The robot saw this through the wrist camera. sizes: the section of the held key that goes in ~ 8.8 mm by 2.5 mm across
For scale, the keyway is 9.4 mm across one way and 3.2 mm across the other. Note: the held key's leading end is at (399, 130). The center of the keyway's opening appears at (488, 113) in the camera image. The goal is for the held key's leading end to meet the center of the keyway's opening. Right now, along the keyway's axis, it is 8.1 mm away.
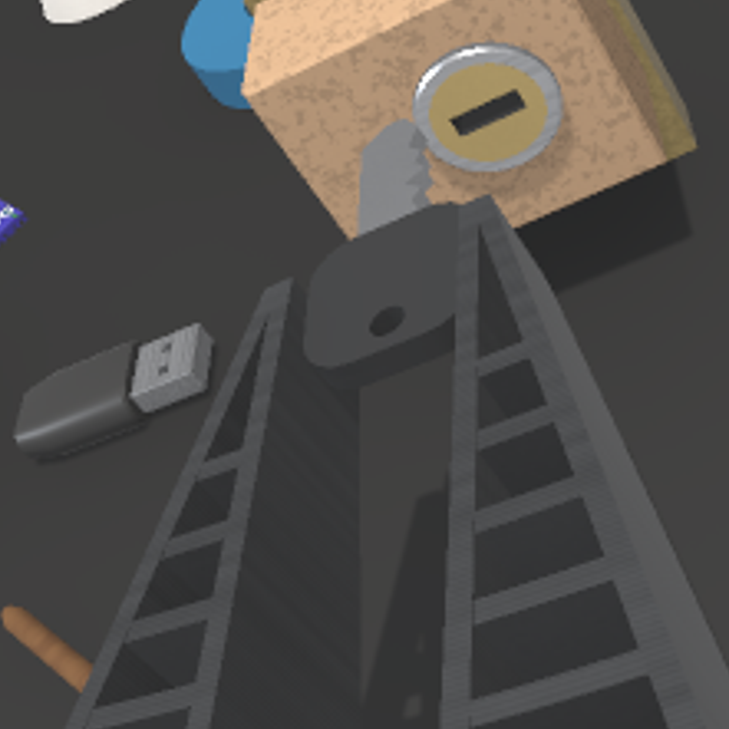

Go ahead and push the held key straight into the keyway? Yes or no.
No. Shift the held key 1.09 cm right and 0.36 cm farther from the camera. Then guide it straight in.
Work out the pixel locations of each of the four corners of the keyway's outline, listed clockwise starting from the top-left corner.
(448, 119), (515, 88), (527, 107), (460, 137)
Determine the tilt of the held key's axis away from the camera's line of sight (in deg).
35°
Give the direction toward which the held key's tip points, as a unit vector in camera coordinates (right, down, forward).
[0.05, -0.53, 0.85]
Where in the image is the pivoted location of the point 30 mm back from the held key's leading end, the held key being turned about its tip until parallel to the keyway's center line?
(397, 296)
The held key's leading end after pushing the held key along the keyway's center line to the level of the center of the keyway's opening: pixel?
(399, 92)
